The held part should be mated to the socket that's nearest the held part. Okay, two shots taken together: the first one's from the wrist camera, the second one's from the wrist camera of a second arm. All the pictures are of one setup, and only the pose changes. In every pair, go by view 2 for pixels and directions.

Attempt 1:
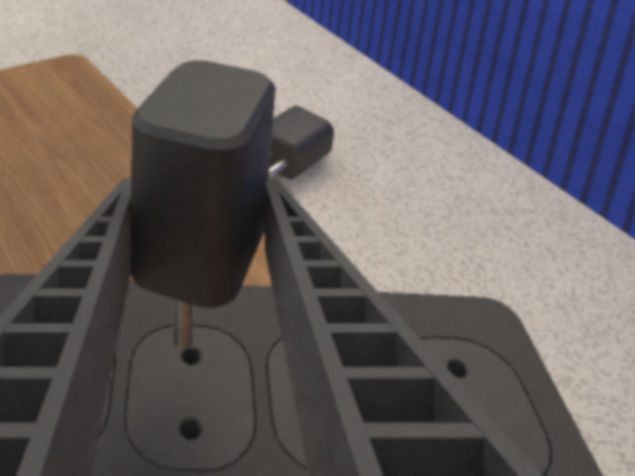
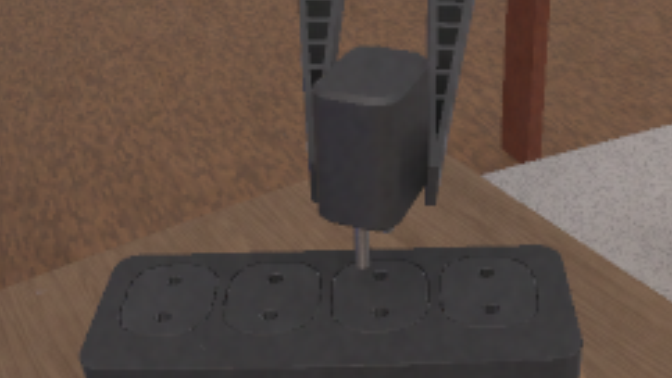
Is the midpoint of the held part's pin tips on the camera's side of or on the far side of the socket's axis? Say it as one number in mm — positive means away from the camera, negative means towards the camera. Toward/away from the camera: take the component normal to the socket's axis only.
-4.3

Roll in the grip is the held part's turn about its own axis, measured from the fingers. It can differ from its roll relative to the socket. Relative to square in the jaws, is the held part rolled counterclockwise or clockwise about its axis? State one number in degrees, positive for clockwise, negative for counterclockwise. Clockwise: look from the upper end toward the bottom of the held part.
+20

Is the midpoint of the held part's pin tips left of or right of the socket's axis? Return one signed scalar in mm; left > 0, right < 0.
+0.6

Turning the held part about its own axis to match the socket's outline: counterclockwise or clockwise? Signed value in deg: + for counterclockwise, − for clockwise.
+20
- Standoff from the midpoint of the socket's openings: 19.8 mm

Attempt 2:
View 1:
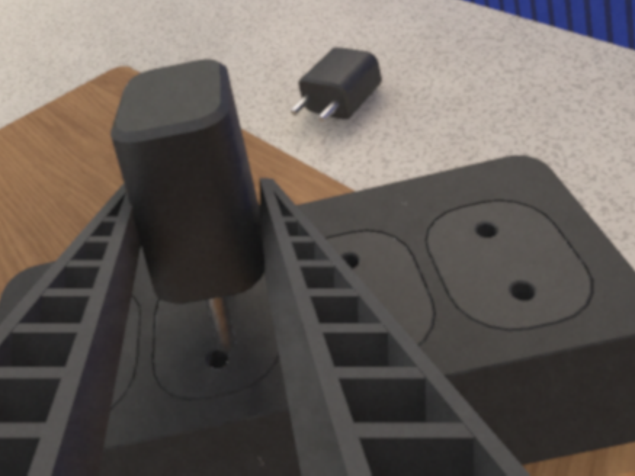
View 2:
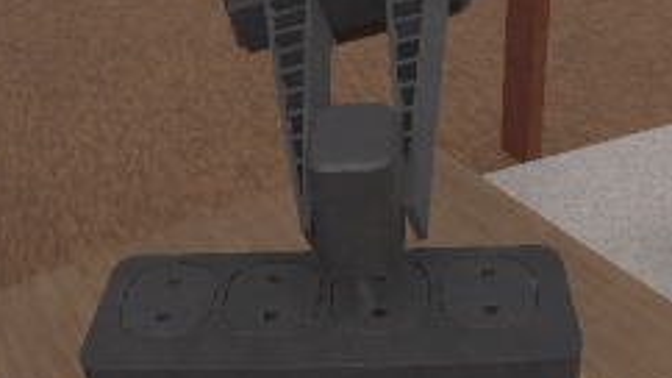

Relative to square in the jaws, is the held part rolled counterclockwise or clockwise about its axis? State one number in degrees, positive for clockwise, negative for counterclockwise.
+1

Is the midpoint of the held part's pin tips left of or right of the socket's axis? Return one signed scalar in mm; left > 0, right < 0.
+3.1

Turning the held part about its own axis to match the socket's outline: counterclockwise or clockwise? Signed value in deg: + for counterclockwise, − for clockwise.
+1
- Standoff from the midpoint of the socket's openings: 1.8 mm

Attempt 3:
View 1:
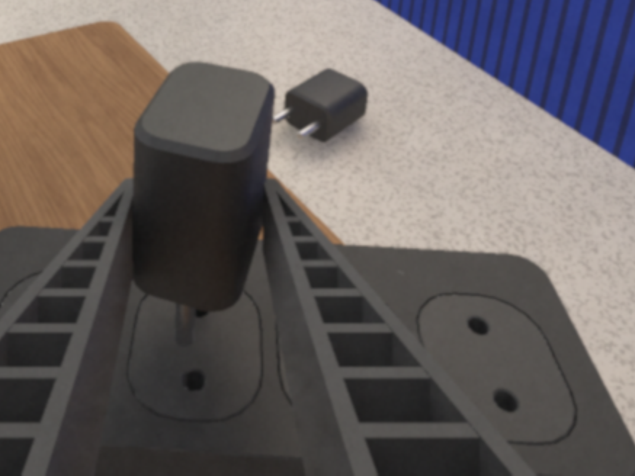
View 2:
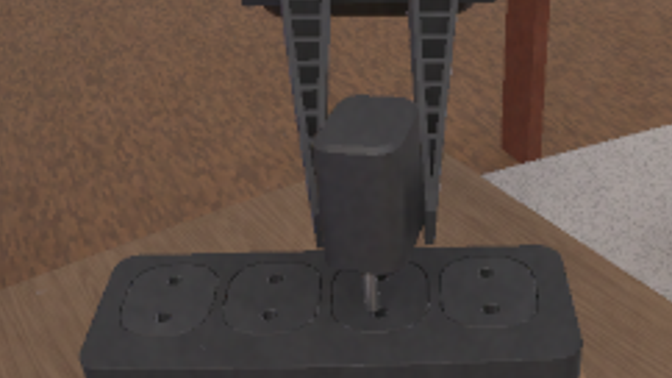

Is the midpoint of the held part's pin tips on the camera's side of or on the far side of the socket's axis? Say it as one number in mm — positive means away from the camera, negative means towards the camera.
-5.3

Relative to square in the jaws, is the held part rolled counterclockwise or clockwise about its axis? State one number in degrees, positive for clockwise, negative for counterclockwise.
+17

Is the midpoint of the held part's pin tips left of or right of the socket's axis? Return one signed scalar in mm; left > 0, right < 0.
-0.3

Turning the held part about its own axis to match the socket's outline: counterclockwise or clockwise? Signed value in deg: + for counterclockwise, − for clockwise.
+13
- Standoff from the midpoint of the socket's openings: 5.1 mm

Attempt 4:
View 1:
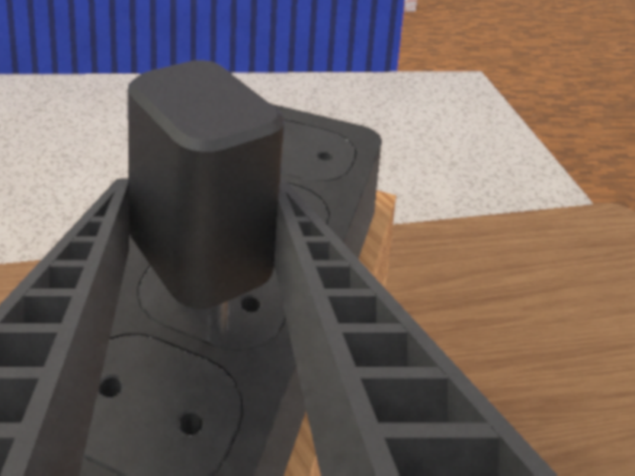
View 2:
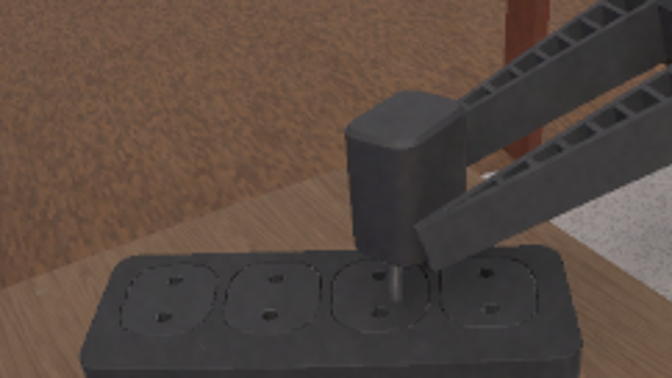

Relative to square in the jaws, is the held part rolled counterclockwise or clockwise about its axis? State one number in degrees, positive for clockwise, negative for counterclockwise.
-31

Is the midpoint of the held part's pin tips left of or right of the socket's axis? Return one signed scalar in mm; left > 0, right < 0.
-10.9

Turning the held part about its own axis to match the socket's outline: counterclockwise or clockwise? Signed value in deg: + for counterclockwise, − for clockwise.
+34
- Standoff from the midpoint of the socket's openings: 3.6 mm
